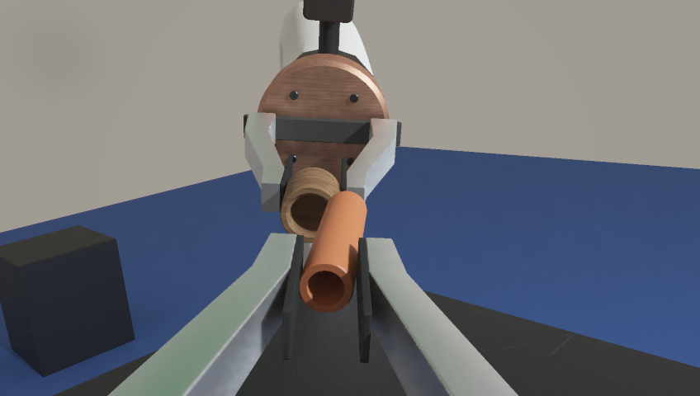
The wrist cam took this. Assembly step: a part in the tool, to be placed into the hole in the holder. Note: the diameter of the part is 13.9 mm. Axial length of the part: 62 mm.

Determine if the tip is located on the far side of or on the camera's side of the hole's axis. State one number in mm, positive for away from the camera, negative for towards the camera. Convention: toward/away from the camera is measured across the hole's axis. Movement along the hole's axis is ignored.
-8.2
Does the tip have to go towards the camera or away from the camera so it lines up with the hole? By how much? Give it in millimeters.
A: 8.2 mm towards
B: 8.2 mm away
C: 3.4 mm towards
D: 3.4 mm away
B
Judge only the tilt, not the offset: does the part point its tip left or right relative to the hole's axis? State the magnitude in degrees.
Right, 5°
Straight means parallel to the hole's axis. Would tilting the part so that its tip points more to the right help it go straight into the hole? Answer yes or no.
no
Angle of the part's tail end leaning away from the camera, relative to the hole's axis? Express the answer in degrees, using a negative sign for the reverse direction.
-3
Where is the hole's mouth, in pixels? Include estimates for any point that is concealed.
(310, 215)
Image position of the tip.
(346, 210)
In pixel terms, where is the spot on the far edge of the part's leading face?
(344, 229)
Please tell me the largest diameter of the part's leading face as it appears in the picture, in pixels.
40 px
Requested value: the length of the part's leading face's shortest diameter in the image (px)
38 px
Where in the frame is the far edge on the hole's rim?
(309, 234)
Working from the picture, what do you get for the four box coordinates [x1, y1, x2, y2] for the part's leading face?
[326, 191, 366, 229]
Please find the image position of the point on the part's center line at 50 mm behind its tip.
(330, 268)
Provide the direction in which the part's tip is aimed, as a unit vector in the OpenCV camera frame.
[0.08, -0.29, 0.95]
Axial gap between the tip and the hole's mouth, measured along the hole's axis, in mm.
13.5 mm
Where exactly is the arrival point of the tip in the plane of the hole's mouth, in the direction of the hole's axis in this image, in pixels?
(346, 197)
